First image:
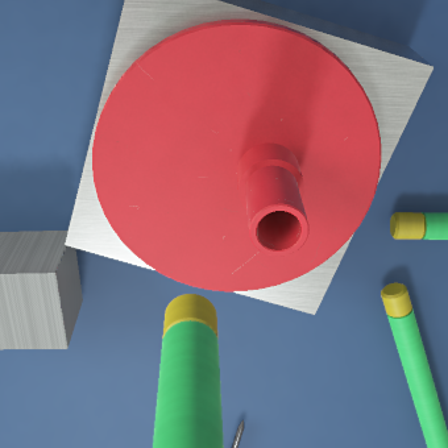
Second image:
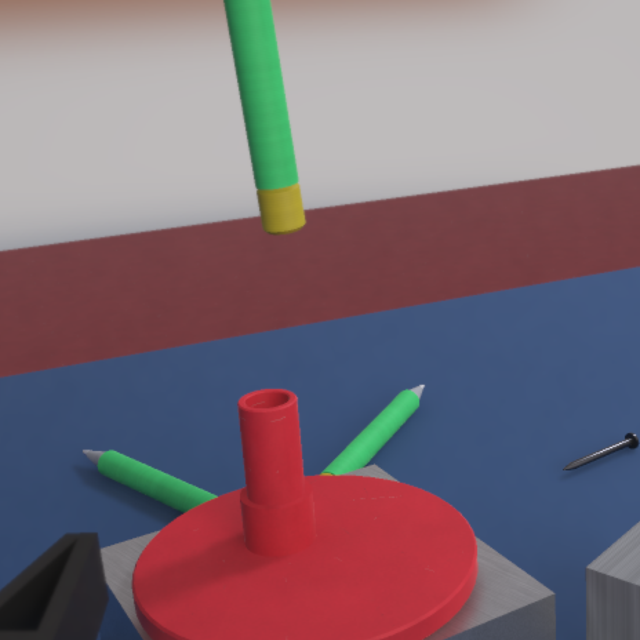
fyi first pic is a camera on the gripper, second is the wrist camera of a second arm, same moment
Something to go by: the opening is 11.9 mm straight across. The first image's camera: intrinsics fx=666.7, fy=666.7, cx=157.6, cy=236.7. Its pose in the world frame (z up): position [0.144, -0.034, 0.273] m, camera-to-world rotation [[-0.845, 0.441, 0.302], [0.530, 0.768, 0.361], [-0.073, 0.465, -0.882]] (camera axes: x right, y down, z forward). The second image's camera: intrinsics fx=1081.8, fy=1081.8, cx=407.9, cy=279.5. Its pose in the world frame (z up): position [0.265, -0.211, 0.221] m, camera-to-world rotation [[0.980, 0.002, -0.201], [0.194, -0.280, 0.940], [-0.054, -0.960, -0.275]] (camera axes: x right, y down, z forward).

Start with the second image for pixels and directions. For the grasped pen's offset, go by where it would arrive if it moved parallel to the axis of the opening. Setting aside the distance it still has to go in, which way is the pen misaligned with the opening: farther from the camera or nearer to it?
Nearer

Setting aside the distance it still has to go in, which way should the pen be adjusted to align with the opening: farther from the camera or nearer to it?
Farther

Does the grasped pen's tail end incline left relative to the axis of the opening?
Yes

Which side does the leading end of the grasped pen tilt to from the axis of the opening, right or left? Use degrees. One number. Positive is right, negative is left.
+4

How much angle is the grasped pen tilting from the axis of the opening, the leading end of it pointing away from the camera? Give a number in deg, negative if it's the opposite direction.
+2

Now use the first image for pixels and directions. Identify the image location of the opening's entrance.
(279, 231)

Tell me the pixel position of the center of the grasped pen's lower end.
(190, 314)

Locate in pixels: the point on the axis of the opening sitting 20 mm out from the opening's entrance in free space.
(286, 269)

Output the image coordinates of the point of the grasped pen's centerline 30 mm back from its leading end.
(188, 410)

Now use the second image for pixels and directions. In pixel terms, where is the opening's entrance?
(267, 399)

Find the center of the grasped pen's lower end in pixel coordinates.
(284, 229)

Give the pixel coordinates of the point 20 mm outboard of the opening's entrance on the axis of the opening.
(260, 328)

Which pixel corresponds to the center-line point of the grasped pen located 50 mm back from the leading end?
(249, 15)

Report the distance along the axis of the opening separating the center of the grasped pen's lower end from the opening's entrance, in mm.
51 mm

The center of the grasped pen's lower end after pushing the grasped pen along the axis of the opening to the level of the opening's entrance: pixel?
(302, 428)

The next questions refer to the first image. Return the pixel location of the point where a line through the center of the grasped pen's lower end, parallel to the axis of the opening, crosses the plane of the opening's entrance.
(196, 204)

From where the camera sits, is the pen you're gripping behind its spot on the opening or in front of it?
In front

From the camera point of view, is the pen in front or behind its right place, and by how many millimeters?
In front, 10 mm
